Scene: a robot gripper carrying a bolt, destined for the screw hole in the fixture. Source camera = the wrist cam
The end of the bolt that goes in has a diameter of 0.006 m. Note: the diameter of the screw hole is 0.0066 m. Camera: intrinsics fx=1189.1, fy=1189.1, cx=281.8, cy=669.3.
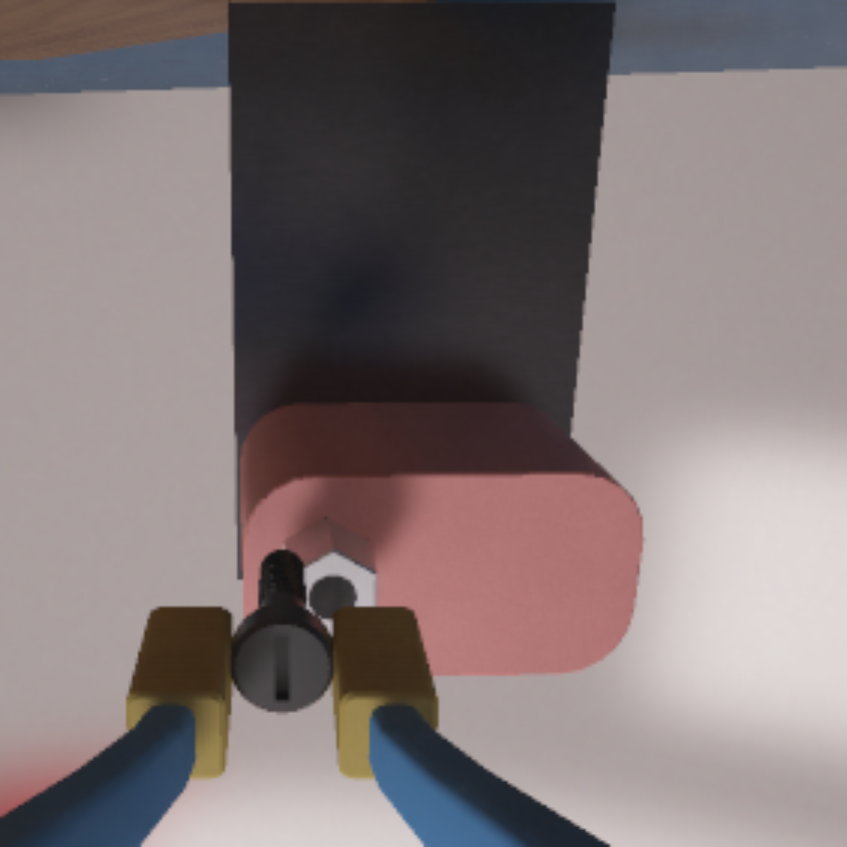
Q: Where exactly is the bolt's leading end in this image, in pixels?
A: (282, 569)
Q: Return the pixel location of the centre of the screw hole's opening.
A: (332, 597)
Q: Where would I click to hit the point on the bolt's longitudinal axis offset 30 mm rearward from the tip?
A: (282, 665)
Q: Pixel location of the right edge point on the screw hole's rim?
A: (356, 593)
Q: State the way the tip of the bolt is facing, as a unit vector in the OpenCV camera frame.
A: [0.00, -0.42, 0.91]
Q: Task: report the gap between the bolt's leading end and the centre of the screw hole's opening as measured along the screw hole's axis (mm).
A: 3.4 mm
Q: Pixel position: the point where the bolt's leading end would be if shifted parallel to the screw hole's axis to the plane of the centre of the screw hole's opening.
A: (281, 560)
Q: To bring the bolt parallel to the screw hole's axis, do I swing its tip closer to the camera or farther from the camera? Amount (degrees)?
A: 0°
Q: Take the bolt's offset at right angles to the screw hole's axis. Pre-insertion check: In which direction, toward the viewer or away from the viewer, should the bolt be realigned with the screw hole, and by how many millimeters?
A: Away from the viewer, 6.5 mm
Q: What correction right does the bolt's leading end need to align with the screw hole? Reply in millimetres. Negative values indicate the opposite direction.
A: 6.0
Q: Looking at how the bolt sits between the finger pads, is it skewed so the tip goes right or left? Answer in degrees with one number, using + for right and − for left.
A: 0
